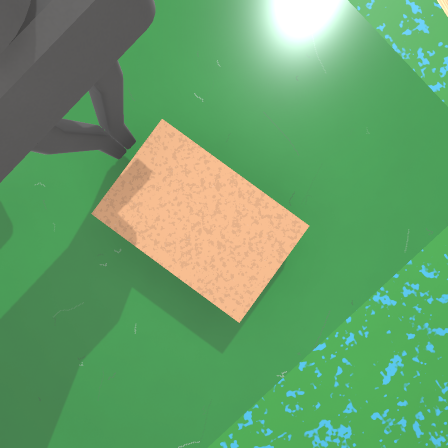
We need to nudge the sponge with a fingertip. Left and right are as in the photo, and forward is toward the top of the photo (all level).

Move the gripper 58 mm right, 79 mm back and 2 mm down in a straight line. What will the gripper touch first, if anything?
The sponge
